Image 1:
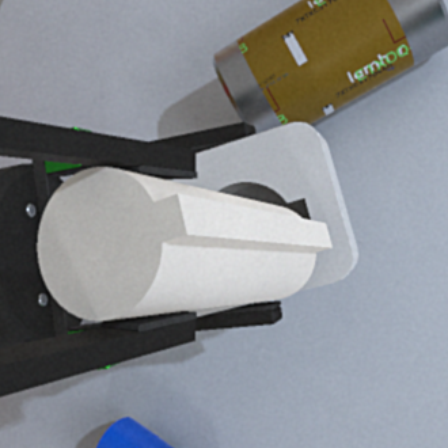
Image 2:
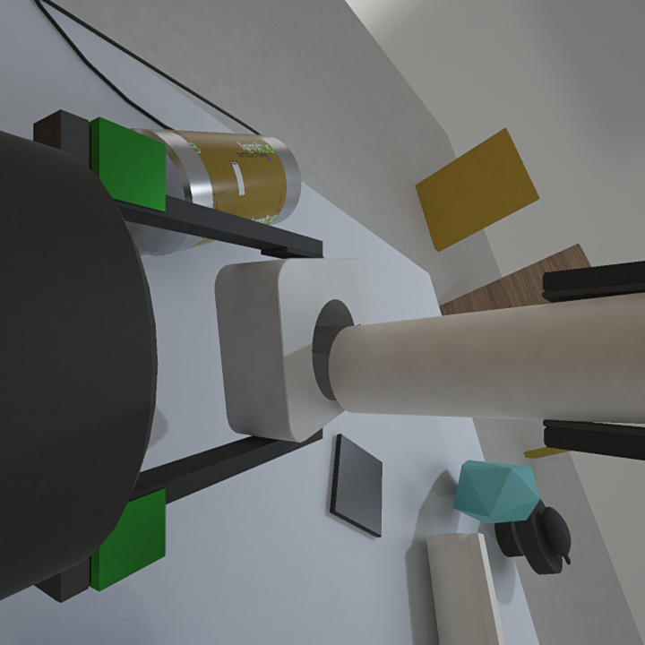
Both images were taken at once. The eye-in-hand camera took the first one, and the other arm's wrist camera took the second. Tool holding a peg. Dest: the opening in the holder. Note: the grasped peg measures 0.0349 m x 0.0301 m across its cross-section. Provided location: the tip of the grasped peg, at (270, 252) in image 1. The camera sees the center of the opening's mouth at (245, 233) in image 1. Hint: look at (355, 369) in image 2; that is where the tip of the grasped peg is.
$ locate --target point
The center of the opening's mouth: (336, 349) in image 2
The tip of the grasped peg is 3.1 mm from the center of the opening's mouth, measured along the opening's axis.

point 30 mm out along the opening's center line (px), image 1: (221, 235)
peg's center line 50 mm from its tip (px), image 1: (197, 248)
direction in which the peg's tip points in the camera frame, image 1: [0.46, 0.07, 0.88]
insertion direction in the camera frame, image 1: [0.29, 0.00, 0.96]
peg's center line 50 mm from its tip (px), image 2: (504, 363)
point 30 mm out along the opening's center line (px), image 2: (425, 351)
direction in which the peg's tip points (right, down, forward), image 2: [-0.78, 0.10, 0.62]
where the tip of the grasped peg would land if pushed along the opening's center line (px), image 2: (346, 368)
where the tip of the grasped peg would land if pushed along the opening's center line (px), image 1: (272, 252)
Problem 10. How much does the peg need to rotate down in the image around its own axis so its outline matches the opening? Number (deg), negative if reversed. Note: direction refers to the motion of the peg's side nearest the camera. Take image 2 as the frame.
-1
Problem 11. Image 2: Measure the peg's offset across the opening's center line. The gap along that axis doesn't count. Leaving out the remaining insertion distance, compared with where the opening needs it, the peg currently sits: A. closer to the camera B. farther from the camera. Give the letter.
B
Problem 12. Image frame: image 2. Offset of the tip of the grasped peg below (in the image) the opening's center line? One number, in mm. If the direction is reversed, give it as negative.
6.5
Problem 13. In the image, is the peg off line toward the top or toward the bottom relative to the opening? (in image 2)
Toward the bottom
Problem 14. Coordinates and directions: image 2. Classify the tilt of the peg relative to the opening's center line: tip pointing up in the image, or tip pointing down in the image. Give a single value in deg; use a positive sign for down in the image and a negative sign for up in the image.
4
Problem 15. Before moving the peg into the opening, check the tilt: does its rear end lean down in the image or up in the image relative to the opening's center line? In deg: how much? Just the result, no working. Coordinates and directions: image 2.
up, 4 deg
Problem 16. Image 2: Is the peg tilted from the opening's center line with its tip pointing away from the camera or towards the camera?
away
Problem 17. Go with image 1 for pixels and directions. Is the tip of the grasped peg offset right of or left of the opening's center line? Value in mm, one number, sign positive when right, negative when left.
8.9
